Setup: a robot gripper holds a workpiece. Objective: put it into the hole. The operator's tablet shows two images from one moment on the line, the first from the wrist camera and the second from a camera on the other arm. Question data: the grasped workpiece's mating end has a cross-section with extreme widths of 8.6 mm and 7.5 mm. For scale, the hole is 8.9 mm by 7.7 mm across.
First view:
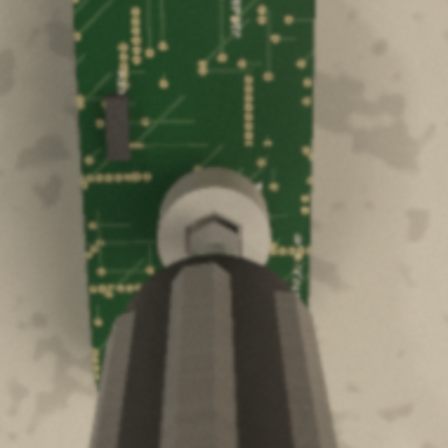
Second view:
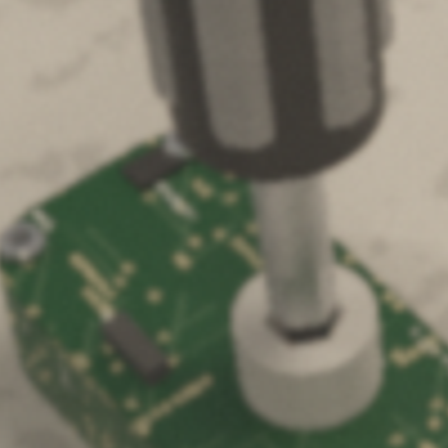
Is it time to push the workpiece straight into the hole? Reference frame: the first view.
Yes. It's lined up and straight, so guide it straight in.
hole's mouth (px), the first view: (214, 241)
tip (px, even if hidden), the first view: (214, 246)
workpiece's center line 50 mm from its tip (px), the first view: (215, 390)
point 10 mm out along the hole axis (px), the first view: (214, 263)
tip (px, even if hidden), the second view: (303, 304)
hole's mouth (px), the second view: (304, 316)
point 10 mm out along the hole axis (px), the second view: (298, 263)
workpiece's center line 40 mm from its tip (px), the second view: (275, 78)
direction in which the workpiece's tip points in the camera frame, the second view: [0.06, 0.62, 0.78]
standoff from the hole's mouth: 2.3 mm
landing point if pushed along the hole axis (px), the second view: (304, 316)
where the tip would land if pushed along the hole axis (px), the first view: (214, 241)
